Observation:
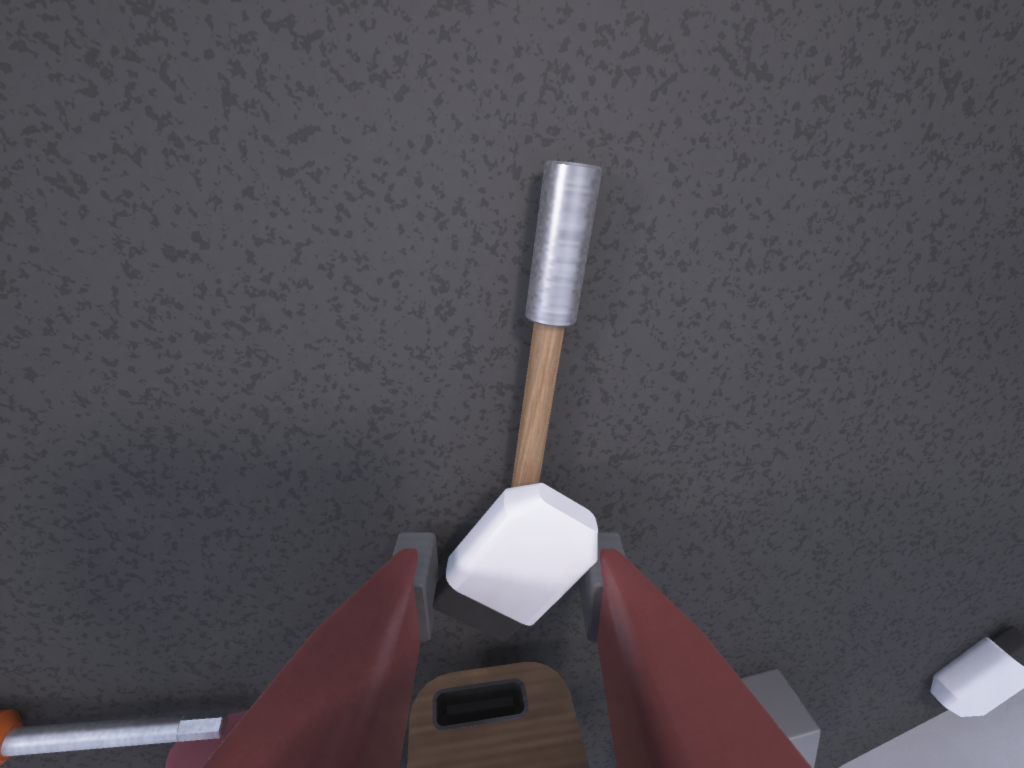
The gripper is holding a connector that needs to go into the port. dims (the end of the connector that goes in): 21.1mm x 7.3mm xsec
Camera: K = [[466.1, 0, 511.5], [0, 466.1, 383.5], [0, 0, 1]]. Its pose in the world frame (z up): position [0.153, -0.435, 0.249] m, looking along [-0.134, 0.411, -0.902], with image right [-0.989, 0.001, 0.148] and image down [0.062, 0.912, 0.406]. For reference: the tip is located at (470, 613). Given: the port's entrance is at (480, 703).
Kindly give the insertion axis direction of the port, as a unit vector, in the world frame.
[0.00, 1.00, 0.00]

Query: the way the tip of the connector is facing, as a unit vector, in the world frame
[0.57, 0.82, -0.08]

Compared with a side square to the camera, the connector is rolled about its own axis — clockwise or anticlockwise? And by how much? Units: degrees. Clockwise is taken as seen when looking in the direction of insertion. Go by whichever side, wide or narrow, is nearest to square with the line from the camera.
Anticlockwise, 30°

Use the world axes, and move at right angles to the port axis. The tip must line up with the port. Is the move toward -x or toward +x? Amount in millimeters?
-x, 1.2 mm

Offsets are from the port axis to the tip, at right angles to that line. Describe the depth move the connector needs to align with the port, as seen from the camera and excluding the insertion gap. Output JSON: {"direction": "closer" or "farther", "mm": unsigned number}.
{"direction": "closer", "mm": 5.1}

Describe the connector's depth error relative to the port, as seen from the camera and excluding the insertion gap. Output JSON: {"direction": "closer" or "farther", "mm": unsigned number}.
{"direction": "farther", "mm": 5.1}

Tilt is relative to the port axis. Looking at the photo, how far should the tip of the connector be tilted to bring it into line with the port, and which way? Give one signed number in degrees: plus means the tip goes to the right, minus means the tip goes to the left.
35°

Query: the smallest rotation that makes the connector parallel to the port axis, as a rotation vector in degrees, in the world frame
[5, 0, 35]

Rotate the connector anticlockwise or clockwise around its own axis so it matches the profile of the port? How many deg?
Anticlockwise, 9°

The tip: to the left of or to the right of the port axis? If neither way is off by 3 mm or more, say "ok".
ok

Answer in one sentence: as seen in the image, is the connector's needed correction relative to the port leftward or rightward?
Its needed correction is rightward.

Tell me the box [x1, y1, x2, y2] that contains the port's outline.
[436, 682, 523, 725]

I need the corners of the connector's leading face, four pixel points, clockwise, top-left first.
(434, 582), (506, 617), (506, 644), (429, 607)

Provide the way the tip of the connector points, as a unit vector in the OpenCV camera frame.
[-0.57, 0.75, 0.33]

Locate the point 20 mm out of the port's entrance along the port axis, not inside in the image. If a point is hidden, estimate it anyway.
(477, 649)

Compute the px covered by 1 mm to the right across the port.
4.0

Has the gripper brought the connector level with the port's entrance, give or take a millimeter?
No

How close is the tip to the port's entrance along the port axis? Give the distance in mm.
26.3 mm

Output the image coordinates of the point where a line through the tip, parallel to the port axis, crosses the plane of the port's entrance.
(473, 683)
